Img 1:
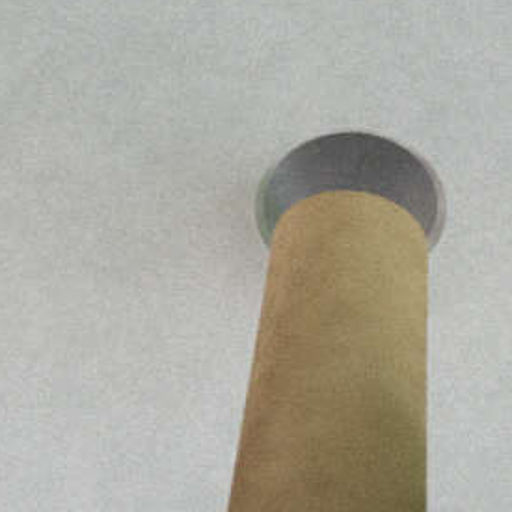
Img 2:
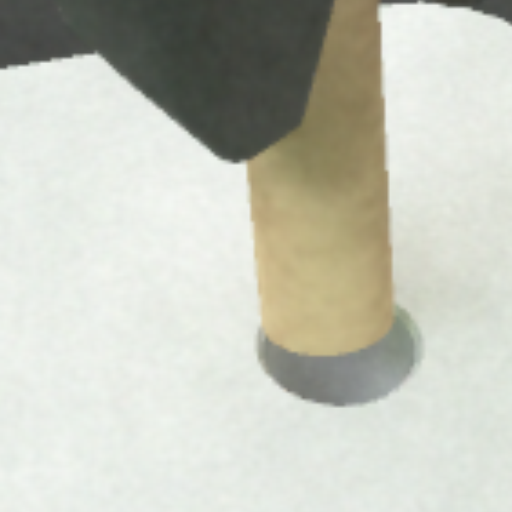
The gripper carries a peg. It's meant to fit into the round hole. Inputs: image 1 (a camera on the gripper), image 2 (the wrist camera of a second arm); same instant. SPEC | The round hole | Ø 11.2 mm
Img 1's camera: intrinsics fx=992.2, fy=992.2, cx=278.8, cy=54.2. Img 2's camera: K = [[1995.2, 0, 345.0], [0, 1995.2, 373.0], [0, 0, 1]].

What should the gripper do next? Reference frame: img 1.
Swing the peg's back end 4° to the right and 10° nearer to the camera, pivoting on its leading end. Move the peg 1.3 mm nearer to the camera. Then slide it straight in.
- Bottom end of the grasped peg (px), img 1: [349, 246]
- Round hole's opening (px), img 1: [350, 211]
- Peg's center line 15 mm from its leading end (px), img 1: [331, 467]
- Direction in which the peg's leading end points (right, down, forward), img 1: [0.12, -0.59, 0.80]
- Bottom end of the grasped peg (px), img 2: [327, 316]
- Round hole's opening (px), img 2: [339, 344]
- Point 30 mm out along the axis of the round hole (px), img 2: [354, 4]
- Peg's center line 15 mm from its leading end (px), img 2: [314, 135]
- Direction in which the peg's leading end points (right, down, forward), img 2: [0.05, 0.81, 0.59]
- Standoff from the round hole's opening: 2.0 mm
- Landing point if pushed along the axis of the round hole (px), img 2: [327, 336]
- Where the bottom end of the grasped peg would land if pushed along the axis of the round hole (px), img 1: [349, 228]
